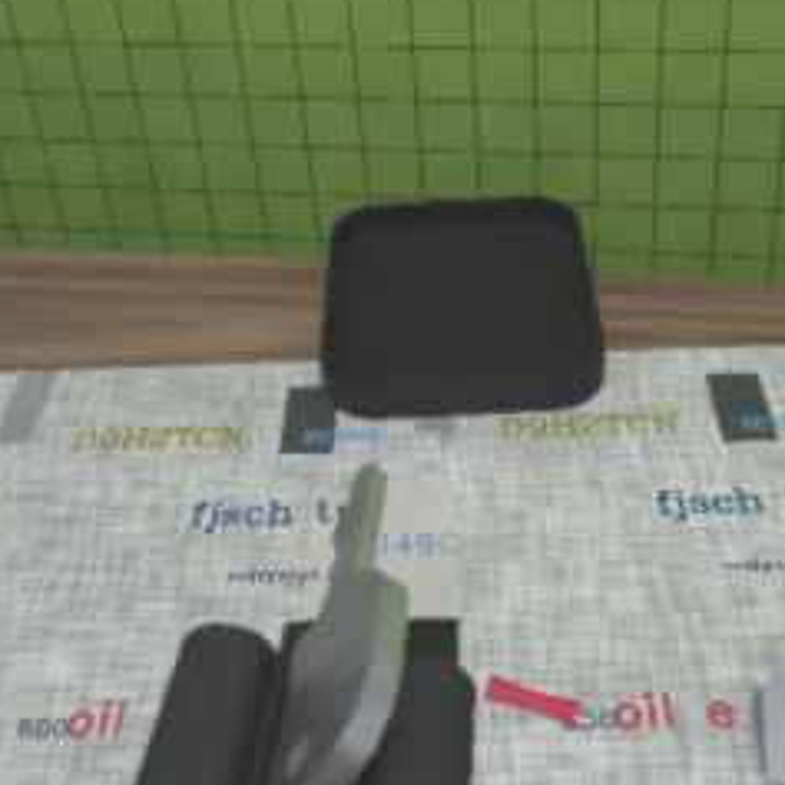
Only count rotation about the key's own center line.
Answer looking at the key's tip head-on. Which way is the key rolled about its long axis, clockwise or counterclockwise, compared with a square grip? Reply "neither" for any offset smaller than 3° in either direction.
counterclockwise
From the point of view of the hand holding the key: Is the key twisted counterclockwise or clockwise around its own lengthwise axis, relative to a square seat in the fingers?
clockwise
